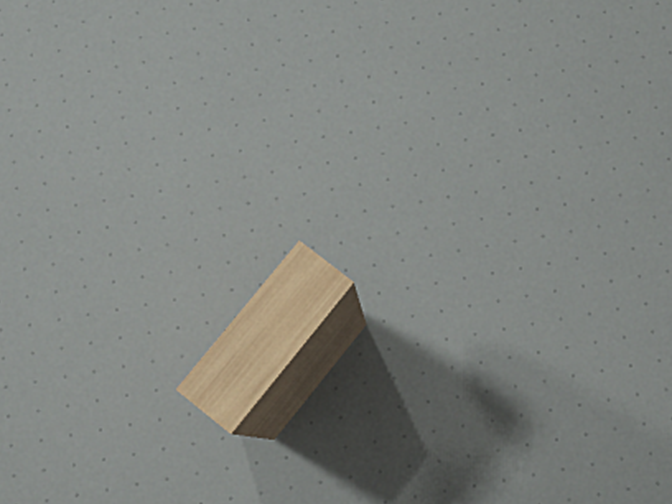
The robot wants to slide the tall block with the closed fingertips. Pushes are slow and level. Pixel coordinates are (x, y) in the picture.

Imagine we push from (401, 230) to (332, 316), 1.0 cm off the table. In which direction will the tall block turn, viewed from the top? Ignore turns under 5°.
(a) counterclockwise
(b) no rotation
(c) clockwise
b
